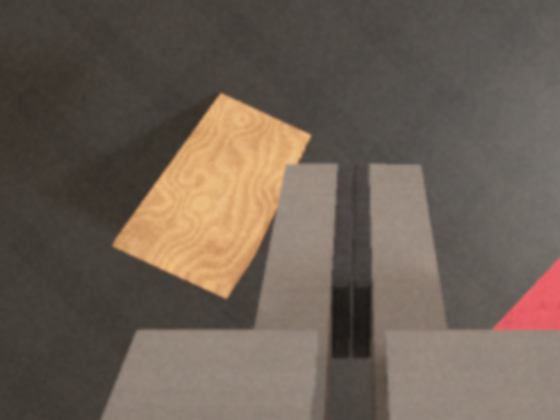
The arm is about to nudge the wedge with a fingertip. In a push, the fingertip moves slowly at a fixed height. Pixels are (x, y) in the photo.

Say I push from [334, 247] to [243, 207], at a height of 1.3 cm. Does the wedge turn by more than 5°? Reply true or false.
false
